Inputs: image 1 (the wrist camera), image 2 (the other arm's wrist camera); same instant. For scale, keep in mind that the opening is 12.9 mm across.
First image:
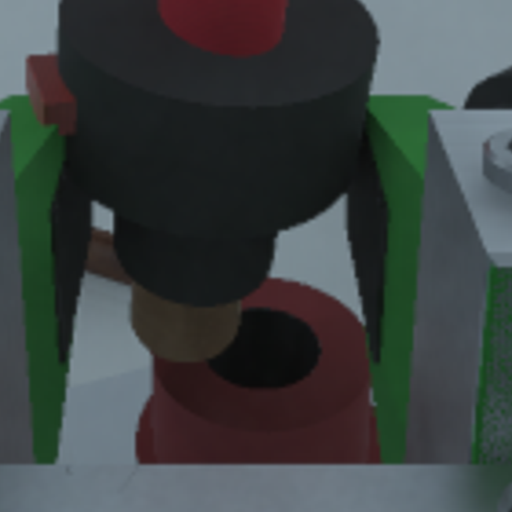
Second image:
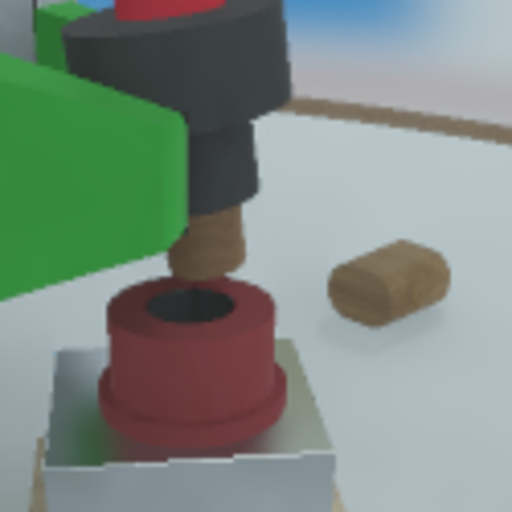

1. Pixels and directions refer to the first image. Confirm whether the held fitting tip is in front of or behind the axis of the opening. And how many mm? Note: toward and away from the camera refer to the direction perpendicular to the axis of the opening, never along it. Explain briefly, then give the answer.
The first image: lower end at (183, 321), opening at (261, 346)
The second image: lower end at (207, 263), opening at (190, 305)
Let g be the gap along the axis, d the offset away from the first image's camera, and s the offset to the right in the first image
s ≈ -8.7 mm
In the first image it looks 2.3 mm out along the axis: 0.76 g + 0.64 d + 0.03 s = 2.3
In the second image it looks 2.7 mm across the axis (right is positive): 0.95 d - 0.3 s = 2.7
Solving: g = 3.3 mm, d = 0.1 mm
Answer: behind, 0.1 mm
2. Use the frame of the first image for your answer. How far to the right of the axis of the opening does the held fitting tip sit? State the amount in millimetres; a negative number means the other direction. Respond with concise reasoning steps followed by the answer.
Lower end at (183, 321), opening at (261, 346)
Gap along the axis ≈ 3.3 mm
Pushed straight in, it lands at (184, 345)
Its miss has a component of 77.4 px to the left
Scale that way ≈ 8.91 px/mm
Offset = 77.4 / 8.91 = 8.7 mm
Answer: -8.7
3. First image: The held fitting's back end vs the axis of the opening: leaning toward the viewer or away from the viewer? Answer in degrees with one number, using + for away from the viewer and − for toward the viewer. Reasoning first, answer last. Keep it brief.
If it were straight, the held fitting would be seen about 51° from end-on
It's seen about 45° from end-on
Its back end leans 51 - 45 = 6° toward the viewer, so its lower end points away from the viewer
Answer: -6
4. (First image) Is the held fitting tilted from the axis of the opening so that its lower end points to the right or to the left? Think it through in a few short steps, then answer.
Lower end at (183, 321)
30 mm back along its center line: (210, 94)
If it were straight, that would be at (180, 76)
The difference has a component of 30.7 px to the right
At about 9.92 px/mm, that's 30.7 / 9.92 = 3.1 mm
Its back end leans asin(3.1 / 30) = 6° that way, so its lower end points to the left
Answer: left
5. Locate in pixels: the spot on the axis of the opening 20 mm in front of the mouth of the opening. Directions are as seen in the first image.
(263, 191)
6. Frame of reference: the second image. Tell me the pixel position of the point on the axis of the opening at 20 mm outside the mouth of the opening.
(189, 172)
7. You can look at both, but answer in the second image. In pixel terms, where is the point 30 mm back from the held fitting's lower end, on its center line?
(179, 72)
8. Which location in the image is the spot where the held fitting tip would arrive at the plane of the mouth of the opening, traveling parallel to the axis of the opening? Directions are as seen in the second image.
(208, 283)
